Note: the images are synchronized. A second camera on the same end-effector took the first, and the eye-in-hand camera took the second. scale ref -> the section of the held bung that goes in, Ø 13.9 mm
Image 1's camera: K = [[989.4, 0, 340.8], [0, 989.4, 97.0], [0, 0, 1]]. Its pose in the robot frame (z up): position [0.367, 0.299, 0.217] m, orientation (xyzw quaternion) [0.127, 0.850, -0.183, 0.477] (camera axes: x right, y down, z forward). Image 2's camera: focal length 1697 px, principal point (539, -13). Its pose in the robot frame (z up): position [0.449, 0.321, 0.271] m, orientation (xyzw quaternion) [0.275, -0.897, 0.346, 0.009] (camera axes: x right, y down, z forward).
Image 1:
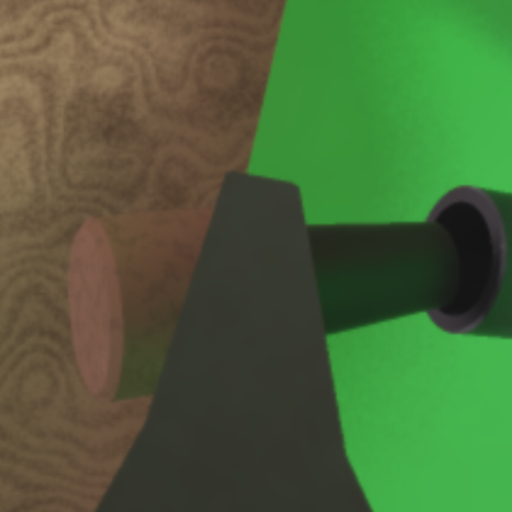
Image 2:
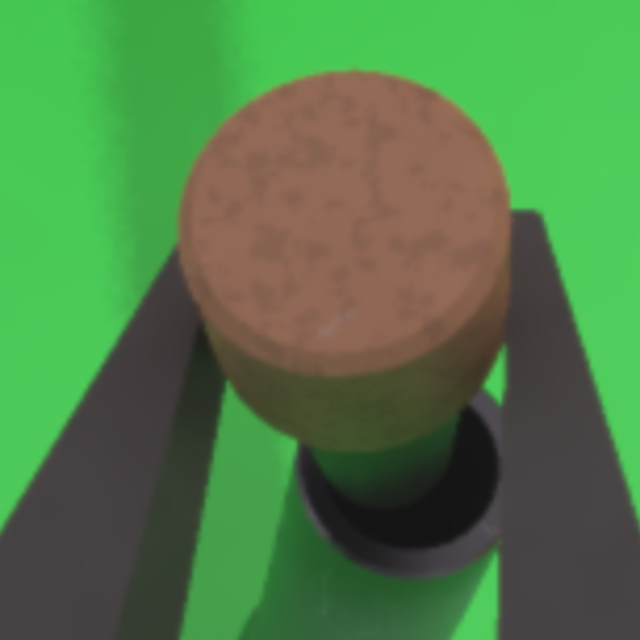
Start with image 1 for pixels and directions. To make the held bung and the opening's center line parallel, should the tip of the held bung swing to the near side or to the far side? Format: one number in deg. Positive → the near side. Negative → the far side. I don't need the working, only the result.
-1

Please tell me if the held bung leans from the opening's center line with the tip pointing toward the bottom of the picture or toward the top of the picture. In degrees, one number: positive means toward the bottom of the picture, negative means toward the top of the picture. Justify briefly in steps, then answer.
Tip at (435, 264)
30 mm back along its center line: (213, 293)
If it were straight, that would be at (218, 235)
The difference has a component of 59.0 px toward the bottom of the picture
At about 9.01 px/mm, that's 59.0 / 9.01 = 6.5 mm
Its rear end leans asin(6.5 / 30) = 13° that way, so its tip points toward the top of the picture
Answer: -13

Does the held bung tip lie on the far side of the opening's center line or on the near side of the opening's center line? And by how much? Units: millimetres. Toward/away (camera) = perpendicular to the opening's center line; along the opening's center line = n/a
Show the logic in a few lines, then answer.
Image 1: tip at (435, 264), opening at (455, 258)
Image 2: tip at (385, 439), opening at (412, 462)
Let g be the gap along the axis, d the offset away from image 1's camera, and s the offset downward in image 1
s ≈ 1.1 mm
In image 1 it looks 2.5 mm out along the axis: 0.8 g + 0.6 d = 2.5
In image 2 it looks -2.6 mm across the axis (right is positive): -0.84 d - 0.55 s = -2.6
Solving: g = 1.3 mm, d = 2.4 mm
Answer: far side, 2.4 mm
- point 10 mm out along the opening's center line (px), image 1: (389, 248)
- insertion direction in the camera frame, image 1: [0.86, 0.19, 0.48]
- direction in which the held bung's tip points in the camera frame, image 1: [0.88, -0.03, 0.48]
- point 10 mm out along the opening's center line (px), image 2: (431, 409)
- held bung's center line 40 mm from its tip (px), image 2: (348, 237)
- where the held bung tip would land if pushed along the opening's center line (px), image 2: (383, 446)
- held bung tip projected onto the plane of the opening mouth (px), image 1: (443, 265)
